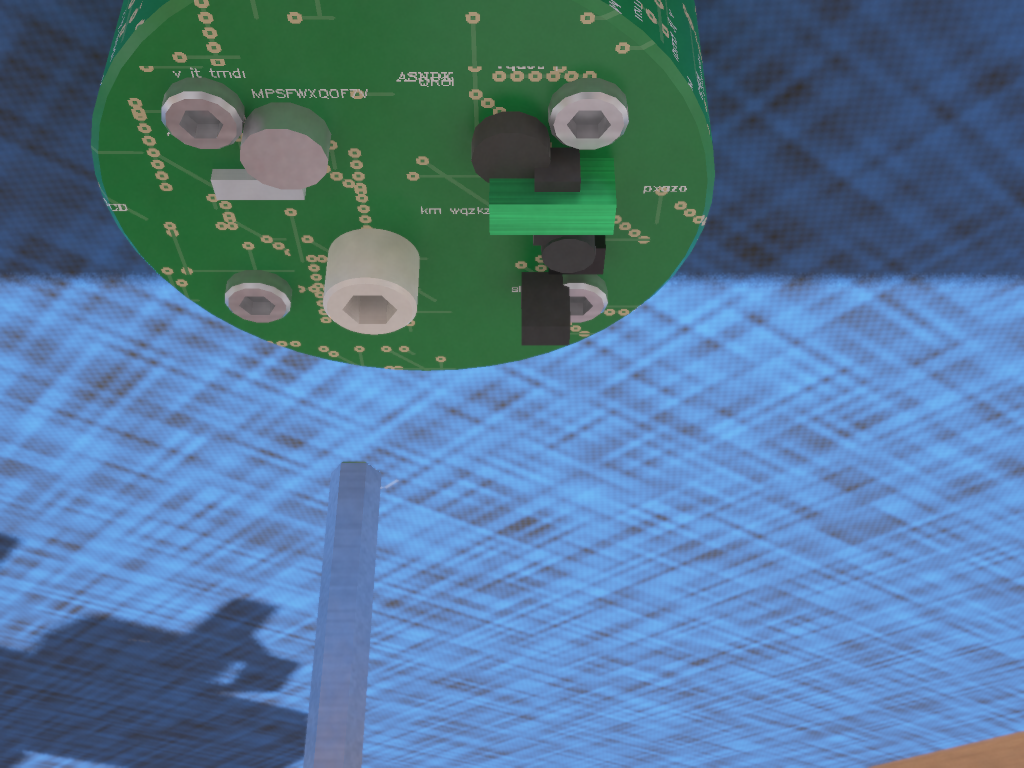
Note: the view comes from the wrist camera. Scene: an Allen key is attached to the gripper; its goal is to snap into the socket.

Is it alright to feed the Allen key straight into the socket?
Yes. It's lined up and straight, so guide it straight in.
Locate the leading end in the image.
(356,470)
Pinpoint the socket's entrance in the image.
(369,309)
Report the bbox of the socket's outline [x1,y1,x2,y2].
[343, 295, 396, 323]
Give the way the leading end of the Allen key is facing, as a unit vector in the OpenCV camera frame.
[0.00, -0.84, 0.54]
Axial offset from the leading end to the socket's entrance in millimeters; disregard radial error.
17 mm
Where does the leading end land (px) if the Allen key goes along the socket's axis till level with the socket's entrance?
(370,307)
